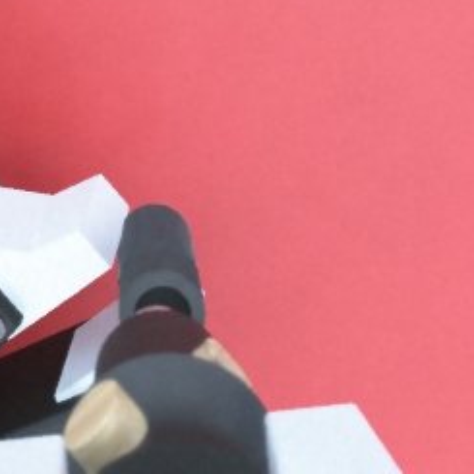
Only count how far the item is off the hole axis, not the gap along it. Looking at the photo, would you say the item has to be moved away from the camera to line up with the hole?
Yes
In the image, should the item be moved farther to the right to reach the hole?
Yes
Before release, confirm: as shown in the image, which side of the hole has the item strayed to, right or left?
Left
